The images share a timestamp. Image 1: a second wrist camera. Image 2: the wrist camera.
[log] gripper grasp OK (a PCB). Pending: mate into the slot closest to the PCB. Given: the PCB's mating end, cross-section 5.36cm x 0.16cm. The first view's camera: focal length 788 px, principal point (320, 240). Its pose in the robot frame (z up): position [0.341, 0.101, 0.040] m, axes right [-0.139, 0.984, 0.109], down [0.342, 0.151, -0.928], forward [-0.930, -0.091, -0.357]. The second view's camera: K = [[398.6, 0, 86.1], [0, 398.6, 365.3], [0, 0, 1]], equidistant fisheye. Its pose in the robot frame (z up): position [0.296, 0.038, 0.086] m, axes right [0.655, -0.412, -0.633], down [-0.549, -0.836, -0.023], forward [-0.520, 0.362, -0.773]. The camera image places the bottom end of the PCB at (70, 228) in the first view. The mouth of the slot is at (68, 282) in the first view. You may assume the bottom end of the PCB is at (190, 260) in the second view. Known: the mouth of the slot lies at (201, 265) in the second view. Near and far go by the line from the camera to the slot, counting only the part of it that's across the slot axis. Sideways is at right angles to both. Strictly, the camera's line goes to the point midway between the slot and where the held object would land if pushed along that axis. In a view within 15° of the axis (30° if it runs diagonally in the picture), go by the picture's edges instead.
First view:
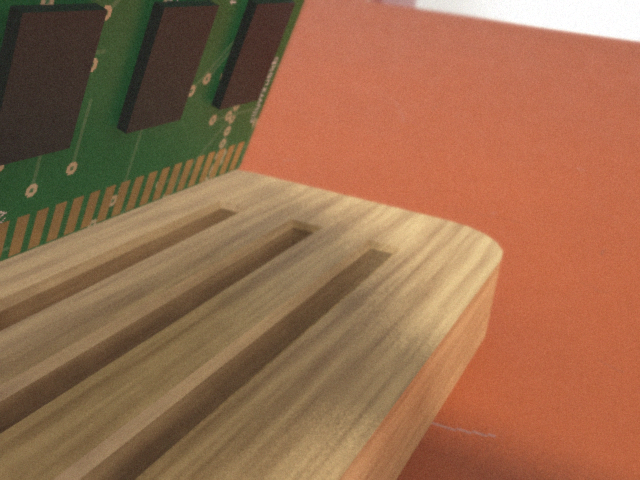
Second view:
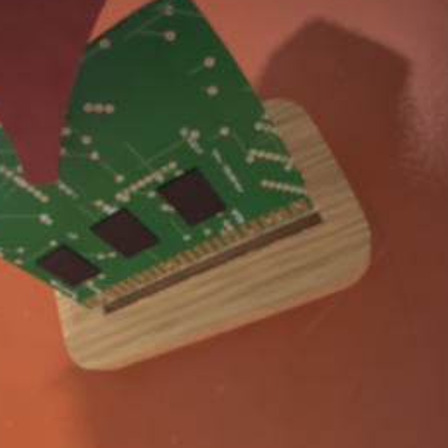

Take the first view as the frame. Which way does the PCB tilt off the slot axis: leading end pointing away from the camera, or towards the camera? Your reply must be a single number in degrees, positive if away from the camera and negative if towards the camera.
12

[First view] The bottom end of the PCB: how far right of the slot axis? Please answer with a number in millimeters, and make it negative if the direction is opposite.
0

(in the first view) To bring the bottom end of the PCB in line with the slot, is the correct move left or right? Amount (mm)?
0 mm

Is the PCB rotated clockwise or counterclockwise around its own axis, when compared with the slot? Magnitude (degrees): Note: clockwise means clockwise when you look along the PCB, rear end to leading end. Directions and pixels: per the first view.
0°

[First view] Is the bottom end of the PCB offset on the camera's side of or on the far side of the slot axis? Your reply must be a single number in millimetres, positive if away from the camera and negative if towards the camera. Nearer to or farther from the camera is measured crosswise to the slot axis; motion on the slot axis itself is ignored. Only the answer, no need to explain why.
0

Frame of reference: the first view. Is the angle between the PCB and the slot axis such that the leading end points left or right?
left

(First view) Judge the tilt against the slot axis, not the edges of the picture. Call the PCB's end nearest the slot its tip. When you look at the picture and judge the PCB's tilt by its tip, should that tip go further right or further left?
The tip should go further right.

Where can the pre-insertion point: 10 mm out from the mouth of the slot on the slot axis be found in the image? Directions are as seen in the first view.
(67, 171)

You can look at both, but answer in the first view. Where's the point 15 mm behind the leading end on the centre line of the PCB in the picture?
(117, 67)

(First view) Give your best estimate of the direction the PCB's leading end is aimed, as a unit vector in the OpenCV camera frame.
[-0.38, 0.81, 0.44]

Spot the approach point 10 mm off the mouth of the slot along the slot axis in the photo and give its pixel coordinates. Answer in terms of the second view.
(180, 253)

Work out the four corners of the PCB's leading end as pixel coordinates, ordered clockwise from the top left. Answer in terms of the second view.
(92, 303), (308, 205), (311, 211), (92, 309)

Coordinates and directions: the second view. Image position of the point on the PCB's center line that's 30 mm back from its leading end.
(91, 166)

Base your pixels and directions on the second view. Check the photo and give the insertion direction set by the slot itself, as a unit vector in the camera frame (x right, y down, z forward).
[0.63, 0.02, 0.77]

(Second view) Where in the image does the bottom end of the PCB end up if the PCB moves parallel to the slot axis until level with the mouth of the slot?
(200, 266)

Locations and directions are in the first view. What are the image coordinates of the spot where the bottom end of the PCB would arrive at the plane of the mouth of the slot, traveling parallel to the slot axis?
(70, 281)

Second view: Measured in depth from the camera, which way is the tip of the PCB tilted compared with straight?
Toward the camera

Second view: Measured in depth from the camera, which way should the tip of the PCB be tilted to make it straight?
Away from the camera
